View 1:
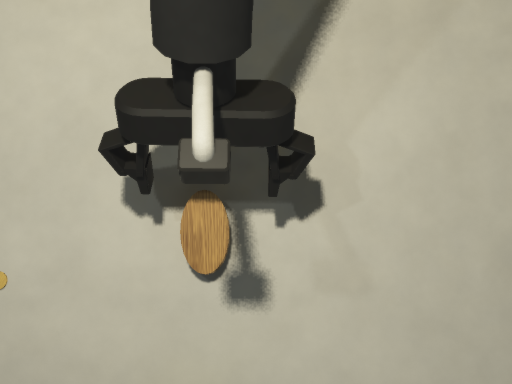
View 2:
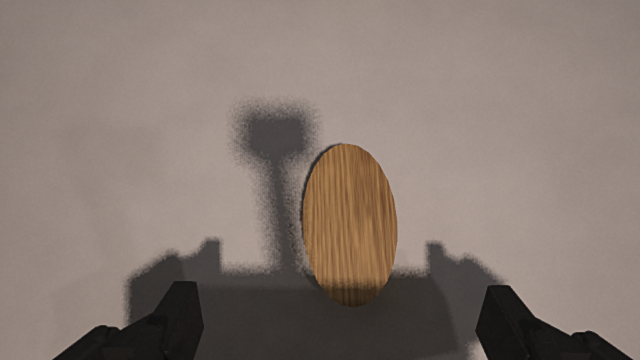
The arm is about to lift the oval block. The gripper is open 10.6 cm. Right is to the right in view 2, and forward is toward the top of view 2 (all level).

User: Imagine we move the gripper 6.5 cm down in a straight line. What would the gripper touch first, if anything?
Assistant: The table
